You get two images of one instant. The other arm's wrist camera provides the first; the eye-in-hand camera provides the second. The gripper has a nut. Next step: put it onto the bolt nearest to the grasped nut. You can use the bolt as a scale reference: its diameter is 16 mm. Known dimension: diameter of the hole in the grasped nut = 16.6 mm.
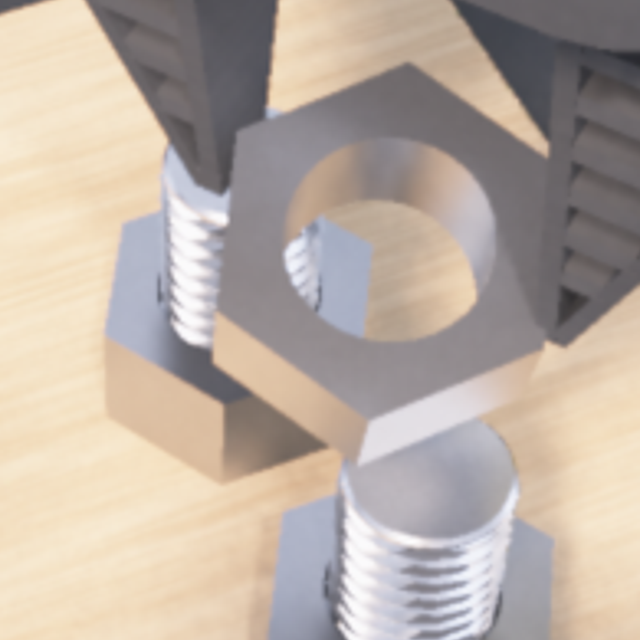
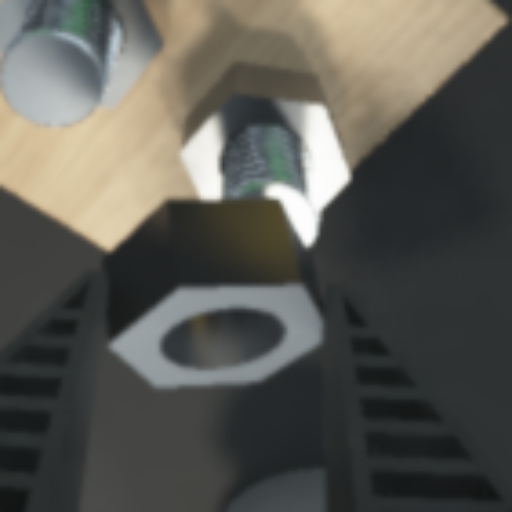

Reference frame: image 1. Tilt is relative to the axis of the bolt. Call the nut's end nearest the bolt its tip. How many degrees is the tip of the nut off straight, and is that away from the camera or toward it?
22°, away from the camera

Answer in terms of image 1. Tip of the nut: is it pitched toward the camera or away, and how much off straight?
Away, 22°

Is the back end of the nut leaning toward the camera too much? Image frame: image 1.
Yes

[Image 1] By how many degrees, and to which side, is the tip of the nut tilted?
3° to the left

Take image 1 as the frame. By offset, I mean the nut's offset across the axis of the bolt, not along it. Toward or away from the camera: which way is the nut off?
Away from the camera

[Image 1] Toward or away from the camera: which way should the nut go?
Toward the camera

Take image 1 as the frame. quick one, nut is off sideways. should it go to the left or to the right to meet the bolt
to the right
